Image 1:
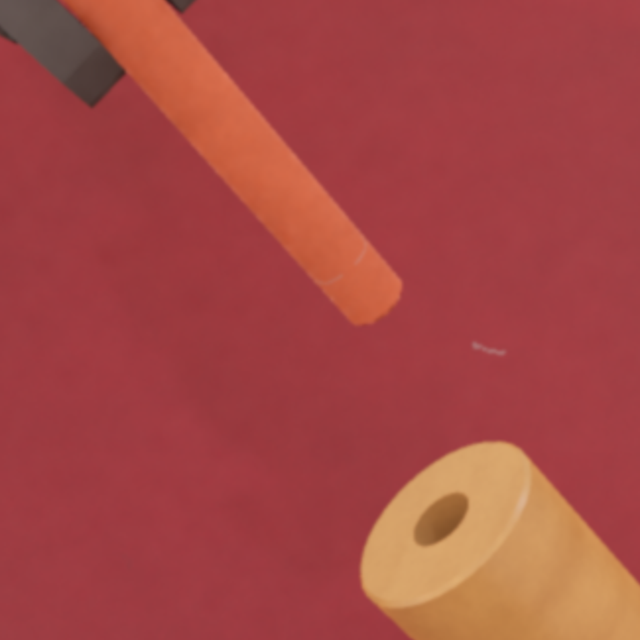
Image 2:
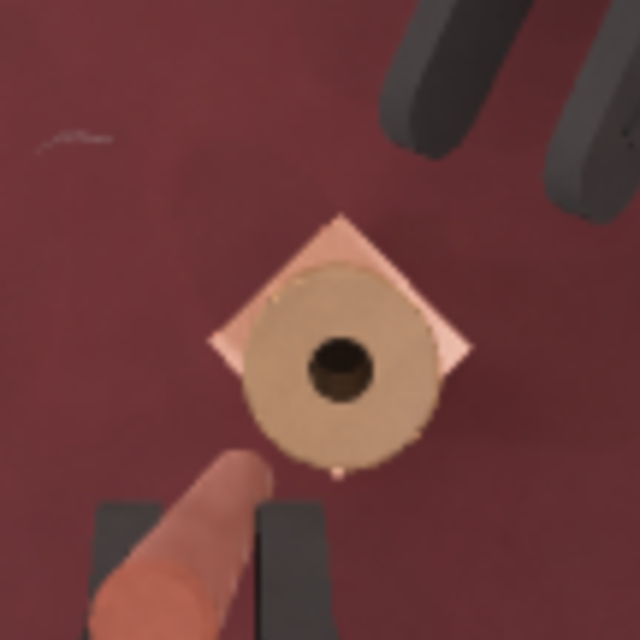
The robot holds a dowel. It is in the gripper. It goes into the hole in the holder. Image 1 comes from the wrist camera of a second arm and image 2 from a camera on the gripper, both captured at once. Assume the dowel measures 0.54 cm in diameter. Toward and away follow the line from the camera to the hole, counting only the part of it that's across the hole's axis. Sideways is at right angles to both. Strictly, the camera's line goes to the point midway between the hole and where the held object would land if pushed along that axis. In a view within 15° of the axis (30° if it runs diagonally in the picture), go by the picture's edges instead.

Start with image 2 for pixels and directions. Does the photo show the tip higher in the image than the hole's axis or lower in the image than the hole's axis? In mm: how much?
7.7 mm lower
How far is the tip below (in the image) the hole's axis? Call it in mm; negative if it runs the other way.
7.7
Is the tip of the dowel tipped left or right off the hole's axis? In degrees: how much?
0°
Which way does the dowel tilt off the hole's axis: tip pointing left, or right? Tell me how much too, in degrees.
0°
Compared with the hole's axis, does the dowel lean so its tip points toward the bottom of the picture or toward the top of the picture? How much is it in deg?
4° down
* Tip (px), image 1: (379, 305)
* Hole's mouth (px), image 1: (440, 519)
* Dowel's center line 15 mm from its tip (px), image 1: (263, 172)
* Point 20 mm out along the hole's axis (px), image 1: (284, 356)
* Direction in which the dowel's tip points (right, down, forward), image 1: [0.56, 0.62, 0.55]
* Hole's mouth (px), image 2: (341, 369)
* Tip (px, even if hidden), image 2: (240, 483)
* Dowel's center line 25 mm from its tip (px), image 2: (218, 519)
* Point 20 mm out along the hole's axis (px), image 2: (343, 393)
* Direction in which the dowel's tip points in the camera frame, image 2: [0.08, 0.16, 0.98]
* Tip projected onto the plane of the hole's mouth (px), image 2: (249, 457)
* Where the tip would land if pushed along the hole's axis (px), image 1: (482, 421)
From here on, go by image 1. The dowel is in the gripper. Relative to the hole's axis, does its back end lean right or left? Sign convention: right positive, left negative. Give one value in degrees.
0
